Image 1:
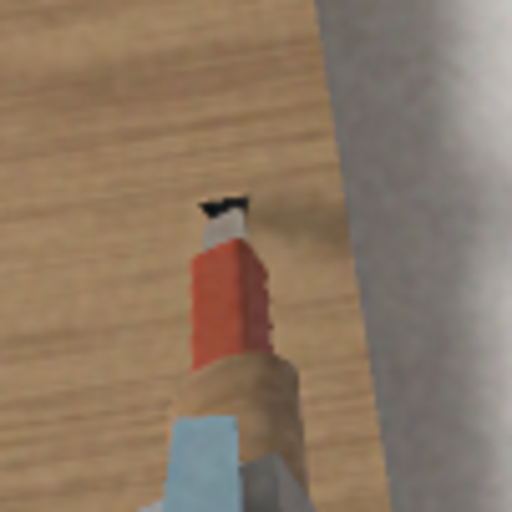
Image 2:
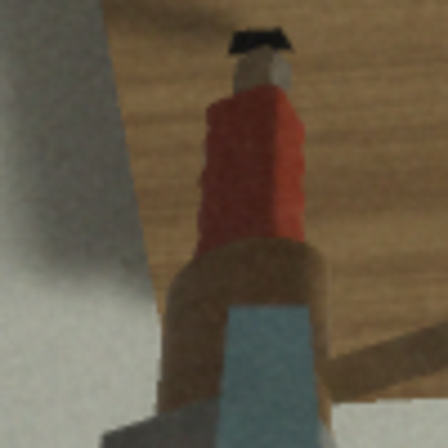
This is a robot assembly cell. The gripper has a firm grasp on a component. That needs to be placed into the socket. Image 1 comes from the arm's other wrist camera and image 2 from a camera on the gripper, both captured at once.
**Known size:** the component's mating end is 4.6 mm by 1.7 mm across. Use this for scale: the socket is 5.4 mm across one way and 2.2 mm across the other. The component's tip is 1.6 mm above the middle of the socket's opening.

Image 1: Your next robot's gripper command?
Roll the component 19° clockwise, as seen from its tail end. Then guide it straight in.
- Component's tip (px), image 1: [226, 217]
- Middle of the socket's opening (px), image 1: [226, 208]
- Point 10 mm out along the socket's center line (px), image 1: [228, 266]
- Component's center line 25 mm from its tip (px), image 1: [233, 381]
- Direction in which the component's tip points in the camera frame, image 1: [-0.02, -0.52, 0.85]
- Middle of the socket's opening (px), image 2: [259, 41]
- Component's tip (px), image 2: [258, 53]
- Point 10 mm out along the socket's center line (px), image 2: [255, 118]
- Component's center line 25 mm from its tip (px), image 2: [249, 270]
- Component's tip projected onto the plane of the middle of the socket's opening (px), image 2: [259, 41]
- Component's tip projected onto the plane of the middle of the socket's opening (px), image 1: [225, 208]
